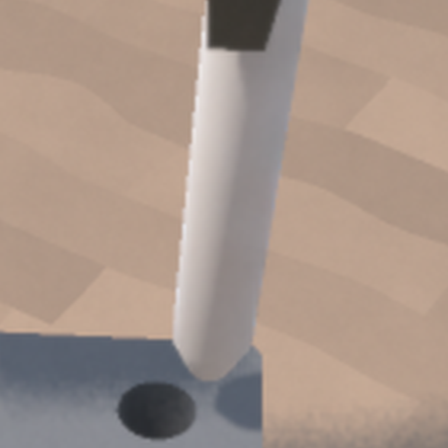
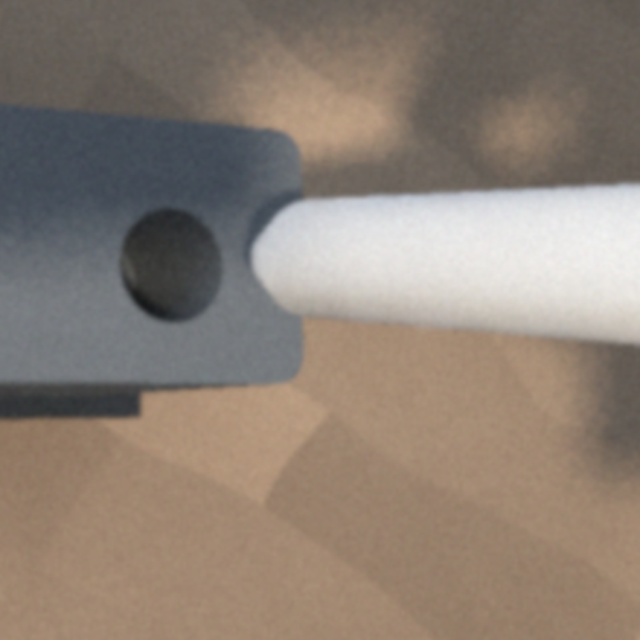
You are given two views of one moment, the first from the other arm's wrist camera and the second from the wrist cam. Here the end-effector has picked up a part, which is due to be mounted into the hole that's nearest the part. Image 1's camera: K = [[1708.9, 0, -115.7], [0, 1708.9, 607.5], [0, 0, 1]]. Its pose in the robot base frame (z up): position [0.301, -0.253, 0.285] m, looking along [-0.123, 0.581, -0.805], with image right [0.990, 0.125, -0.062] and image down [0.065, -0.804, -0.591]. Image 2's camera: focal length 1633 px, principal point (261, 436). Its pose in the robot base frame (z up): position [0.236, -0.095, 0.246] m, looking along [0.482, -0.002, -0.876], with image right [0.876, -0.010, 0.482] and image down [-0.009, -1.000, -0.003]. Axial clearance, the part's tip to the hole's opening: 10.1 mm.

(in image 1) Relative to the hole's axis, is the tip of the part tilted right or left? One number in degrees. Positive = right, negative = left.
0.0
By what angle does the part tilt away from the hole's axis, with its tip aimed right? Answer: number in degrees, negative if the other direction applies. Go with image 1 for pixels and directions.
0.0
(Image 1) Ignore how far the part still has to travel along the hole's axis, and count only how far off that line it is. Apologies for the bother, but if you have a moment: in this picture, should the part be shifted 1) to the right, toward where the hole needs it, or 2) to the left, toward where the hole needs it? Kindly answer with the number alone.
2
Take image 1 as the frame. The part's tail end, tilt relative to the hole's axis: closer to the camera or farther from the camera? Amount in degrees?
closer, 6.1 deg
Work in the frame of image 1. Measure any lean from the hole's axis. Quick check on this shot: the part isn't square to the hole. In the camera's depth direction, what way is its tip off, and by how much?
Away from the camera, 6.1°
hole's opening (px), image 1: (156, 410)
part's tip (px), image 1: (208, 364)
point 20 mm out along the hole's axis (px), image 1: (166, 311)
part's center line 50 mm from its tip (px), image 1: (243, 98)
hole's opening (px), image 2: (172, 265)
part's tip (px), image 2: (278, 258)
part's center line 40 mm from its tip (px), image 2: (530, 262)
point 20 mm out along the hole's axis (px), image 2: (267, 244)
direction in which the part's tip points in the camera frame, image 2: [-0.47, -0.10, 0.87]
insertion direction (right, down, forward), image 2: [-0.48, 0.00, 0.88]
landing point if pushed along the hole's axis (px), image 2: (230, 268)
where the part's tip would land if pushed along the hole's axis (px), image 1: (202, 412)
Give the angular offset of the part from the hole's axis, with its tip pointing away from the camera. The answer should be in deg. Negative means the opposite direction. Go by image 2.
+1.7
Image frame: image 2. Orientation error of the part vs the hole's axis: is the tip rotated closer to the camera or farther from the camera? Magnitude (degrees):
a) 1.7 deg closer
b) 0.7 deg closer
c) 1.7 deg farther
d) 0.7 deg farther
c
